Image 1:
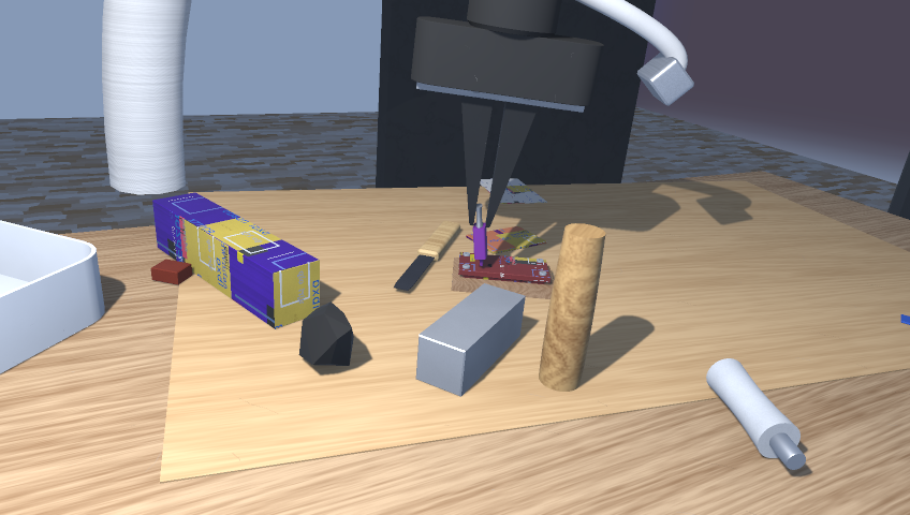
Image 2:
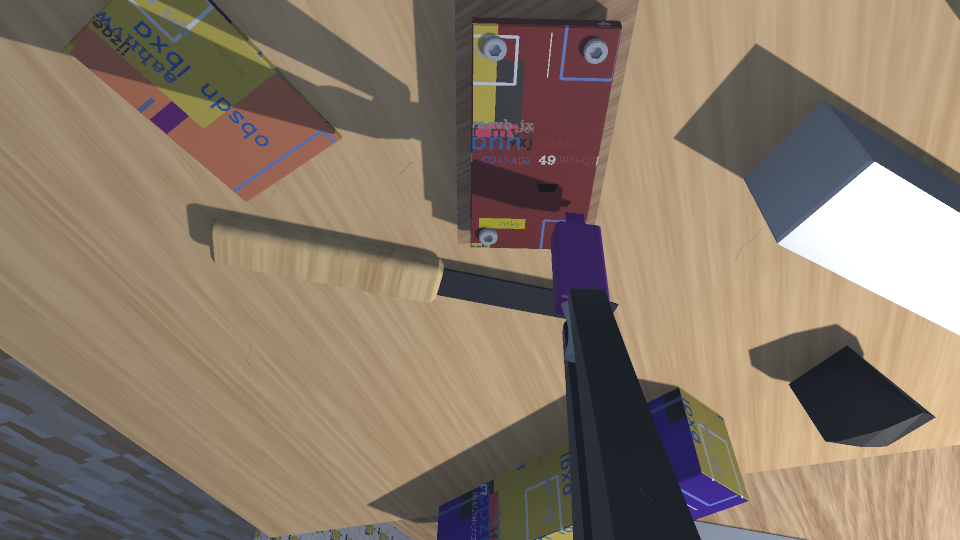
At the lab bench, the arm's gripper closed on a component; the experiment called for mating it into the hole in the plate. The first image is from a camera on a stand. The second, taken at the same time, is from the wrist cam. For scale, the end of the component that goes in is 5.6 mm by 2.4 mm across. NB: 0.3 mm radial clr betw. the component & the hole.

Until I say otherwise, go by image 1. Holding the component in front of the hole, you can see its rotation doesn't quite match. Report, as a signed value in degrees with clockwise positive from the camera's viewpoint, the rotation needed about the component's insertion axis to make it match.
-7 degrees
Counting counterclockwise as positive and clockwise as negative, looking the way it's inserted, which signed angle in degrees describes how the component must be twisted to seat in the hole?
7°
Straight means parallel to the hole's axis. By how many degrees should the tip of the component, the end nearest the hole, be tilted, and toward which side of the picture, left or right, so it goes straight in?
8° to the left
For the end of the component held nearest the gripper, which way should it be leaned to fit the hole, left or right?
right
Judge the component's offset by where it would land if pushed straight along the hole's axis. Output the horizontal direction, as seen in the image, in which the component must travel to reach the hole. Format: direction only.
right
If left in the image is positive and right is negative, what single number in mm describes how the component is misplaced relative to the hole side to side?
+6.5 mm
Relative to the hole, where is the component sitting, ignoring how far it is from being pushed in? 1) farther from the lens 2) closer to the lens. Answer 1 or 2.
2
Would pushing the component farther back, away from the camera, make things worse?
No
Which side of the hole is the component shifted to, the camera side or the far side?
The camera side, 8.6 mm.
